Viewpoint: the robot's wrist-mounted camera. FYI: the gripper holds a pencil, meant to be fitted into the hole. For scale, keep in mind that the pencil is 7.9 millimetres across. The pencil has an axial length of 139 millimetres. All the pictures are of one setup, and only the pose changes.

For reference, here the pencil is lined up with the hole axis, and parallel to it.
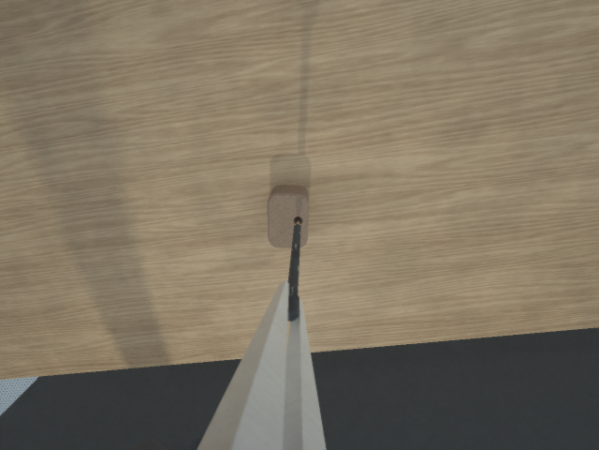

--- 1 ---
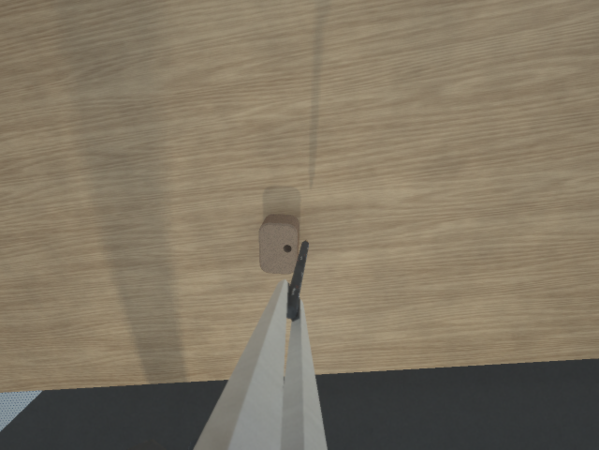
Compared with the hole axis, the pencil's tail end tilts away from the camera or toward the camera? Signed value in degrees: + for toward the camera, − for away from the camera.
6
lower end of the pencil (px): (306, 239)
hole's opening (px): (287, 248)
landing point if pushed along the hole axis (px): (306, 236)
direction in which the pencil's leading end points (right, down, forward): [0.09, -0.24, 0.97]

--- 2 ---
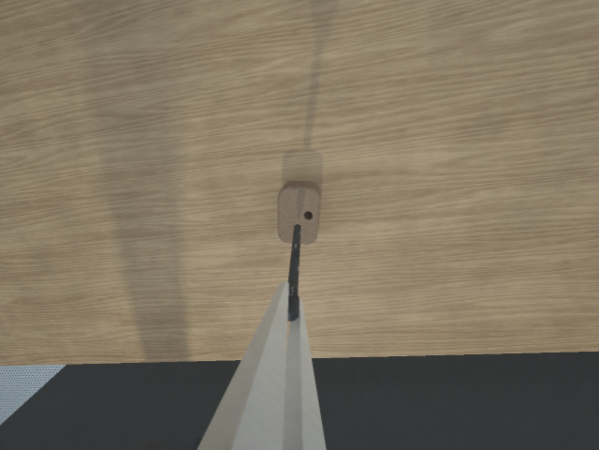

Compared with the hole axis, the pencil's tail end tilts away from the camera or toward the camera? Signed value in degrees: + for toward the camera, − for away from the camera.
-2
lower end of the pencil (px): (298, 220)
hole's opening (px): (308, 215)
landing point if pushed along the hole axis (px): (298, 220)
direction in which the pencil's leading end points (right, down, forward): [0.03, -0.39, 0.92]

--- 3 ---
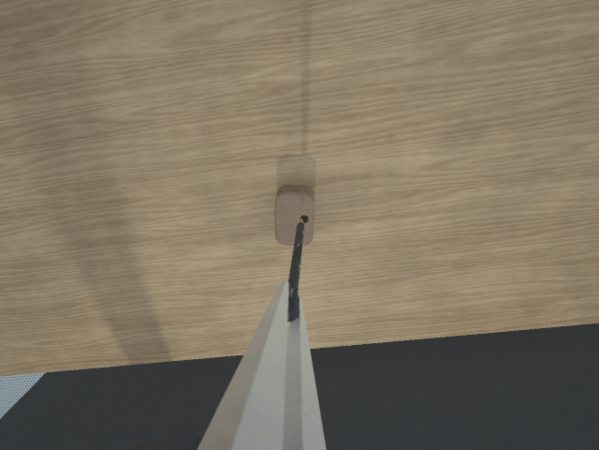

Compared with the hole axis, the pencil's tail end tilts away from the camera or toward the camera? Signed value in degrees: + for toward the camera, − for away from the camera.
-1
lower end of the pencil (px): (301, 218)
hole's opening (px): (304, 219)
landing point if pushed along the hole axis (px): (301, 215)
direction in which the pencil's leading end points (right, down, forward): [0.06, -0.41, 0.91]

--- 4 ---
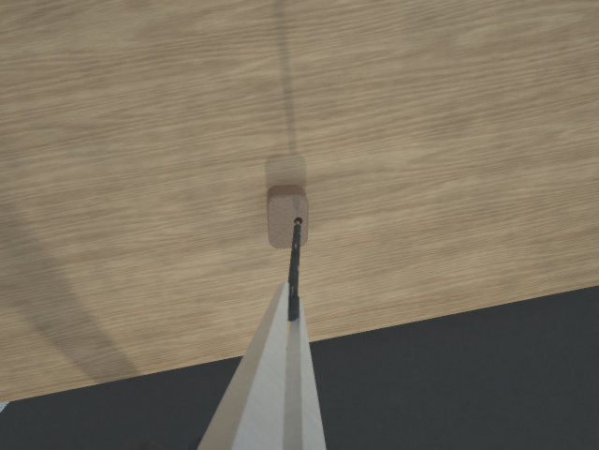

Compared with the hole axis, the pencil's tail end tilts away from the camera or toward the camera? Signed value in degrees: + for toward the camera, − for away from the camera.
5
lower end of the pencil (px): (298, 220)
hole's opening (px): (298, 221)
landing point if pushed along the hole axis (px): (297, 220)
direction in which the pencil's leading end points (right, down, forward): [0.03, -0.39, 0.92]

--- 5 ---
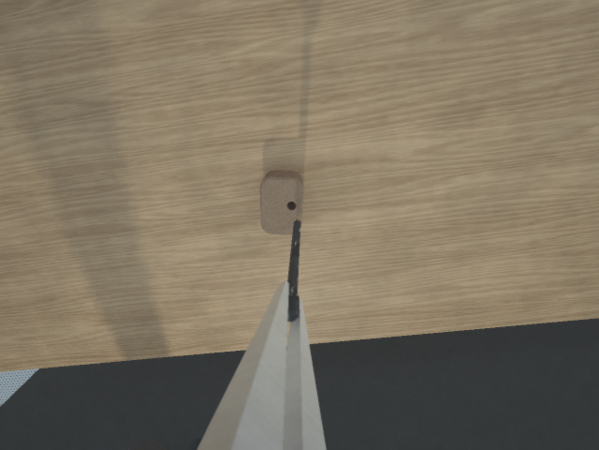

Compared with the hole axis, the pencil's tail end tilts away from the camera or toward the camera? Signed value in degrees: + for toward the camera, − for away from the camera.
-2
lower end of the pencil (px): (297, 216)
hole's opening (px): (291, 206)
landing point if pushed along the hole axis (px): (297, 216)
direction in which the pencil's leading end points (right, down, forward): [0.03, -0.43, 0.90]

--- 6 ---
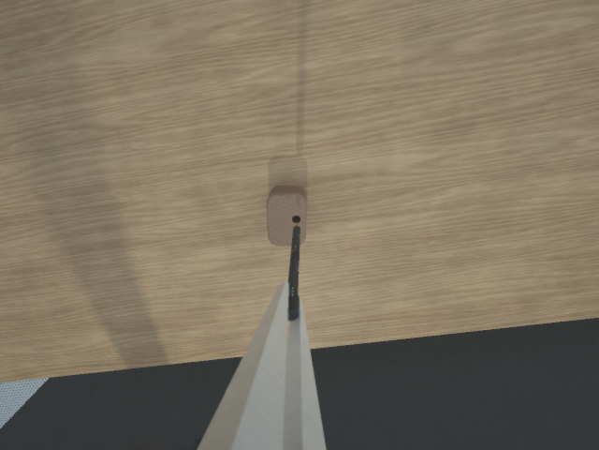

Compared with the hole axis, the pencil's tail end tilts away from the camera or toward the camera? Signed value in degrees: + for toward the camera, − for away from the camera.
1
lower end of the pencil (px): (297, 222)
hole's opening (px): (296, 219)
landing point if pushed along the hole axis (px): (297, 218)
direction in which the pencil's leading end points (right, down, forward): [0.02, -0.38, 0.93]

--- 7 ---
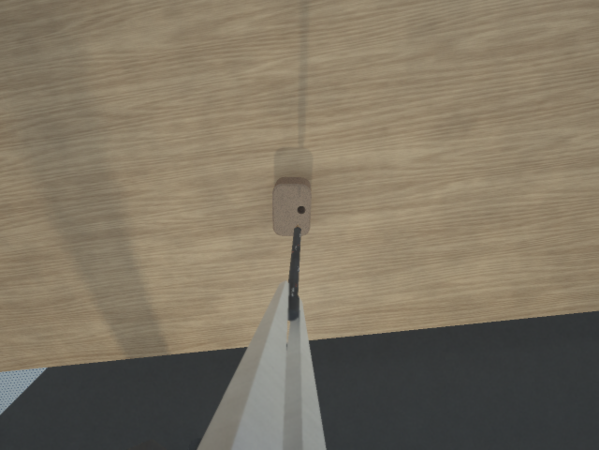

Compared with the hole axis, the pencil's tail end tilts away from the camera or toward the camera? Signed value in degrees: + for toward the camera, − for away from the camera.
1
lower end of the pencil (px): (298, 223)
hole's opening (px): (301, 210)
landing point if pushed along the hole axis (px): (298, 216)
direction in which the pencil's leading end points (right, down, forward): [0.02, -0.37, 0.93]
